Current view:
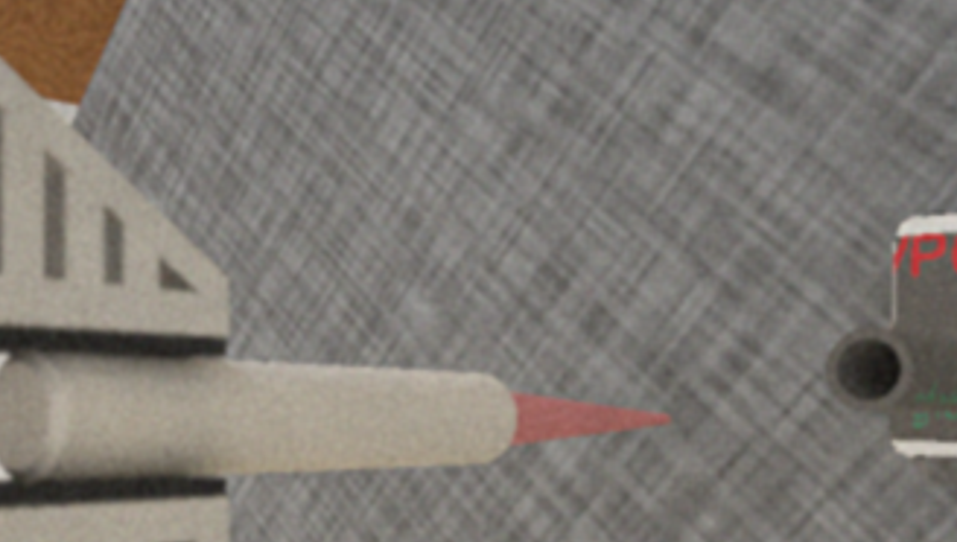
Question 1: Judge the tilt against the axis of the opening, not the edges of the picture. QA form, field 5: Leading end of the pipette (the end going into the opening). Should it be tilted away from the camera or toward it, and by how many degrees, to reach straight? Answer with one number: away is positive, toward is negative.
-5°
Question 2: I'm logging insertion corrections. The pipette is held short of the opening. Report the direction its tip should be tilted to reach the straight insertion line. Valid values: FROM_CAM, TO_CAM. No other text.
TO_CAM
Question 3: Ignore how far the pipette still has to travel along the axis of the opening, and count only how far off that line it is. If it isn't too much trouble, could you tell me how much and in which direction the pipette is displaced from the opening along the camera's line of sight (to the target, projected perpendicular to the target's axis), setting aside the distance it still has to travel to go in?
27.7 mm away from the camera
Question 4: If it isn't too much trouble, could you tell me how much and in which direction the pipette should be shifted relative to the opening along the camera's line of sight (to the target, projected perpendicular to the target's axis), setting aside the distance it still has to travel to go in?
27.7 mm toward the camera
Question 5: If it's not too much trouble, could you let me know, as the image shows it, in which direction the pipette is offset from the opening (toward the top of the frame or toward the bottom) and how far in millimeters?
Toward the bottom of the frame, 7.4 mm
